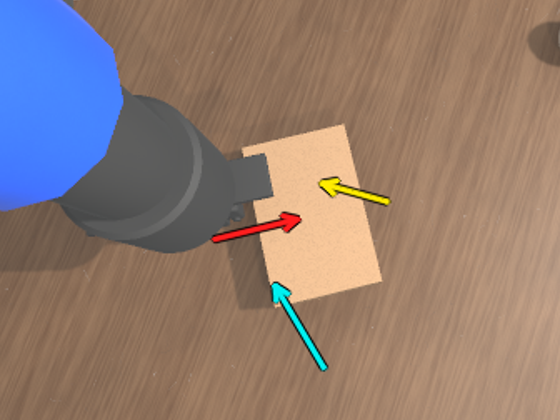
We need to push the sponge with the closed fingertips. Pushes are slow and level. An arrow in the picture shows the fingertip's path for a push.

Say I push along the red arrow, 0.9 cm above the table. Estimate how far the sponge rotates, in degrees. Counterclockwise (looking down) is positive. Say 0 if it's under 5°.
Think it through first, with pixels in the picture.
The push goes from [214, 239] to [297, 219].
In the picture, it goes mostly right.
The center of mass is at [313, 216].
The push's line passes through the center of mass.
Pushing right, through the center of mass, slides it with almost no turn.
Answer: 0
